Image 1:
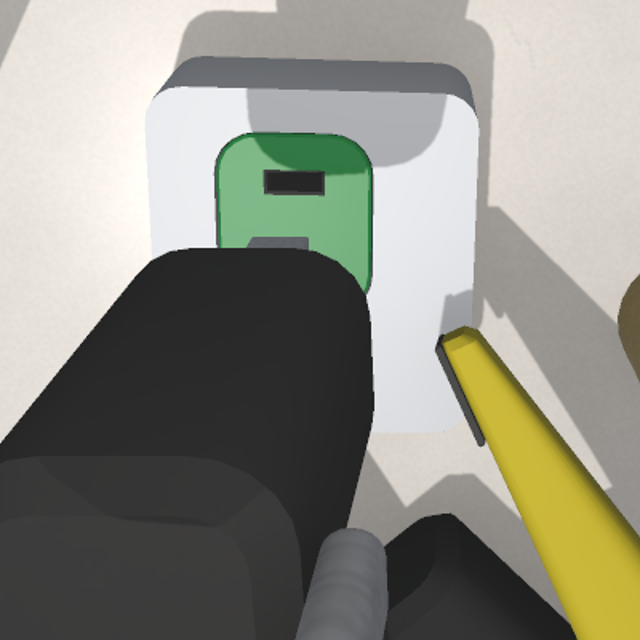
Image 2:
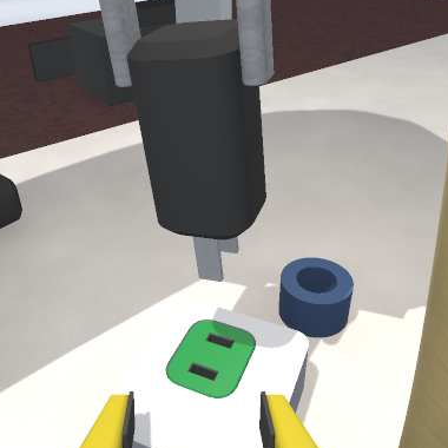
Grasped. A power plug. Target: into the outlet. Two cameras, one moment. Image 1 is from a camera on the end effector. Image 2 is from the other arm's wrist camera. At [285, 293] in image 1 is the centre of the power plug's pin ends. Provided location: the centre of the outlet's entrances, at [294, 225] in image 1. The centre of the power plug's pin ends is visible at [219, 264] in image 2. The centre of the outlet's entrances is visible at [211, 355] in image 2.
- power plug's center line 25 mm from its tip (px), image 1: [236, 393]
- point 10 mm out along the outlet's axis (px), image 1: [288, 251]
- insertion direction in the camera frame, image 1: [-0.10, -0.33, 0.94]
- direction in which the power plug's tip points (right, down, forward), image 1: [0.00, -0.33, 0.95]
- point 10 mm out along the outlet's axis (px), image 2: [211, 331]
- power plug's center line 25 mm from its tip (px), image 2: [209, 182]
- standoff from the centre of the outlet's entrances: 32 mm
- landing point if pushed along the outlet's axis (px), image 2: [221, 348]
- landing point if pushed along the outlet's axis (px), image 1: [306, 202]

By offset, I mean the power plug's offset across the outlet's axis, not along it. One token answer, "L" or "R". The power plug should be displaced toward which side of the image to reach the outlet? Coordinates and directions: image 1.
L

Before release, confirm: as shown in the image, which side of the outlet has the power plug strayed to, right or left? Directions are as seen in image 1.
Right

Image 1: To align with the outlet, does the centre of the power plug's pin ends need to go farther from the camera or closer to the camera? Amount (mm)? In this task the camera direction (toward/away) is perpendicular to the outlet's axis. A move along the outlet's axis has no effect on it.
4 mm farther

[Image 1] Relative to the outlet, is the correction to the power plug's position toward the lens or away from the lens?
Away from the lens

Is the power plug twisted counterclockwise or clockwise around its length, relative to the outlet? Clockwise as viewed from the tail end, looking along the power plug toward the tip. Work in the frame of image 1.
counterclockwise

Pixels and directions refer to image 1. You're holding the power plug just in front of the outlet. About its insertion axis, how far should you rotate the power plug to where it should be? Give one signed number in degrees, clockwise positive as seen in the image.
+2.9°
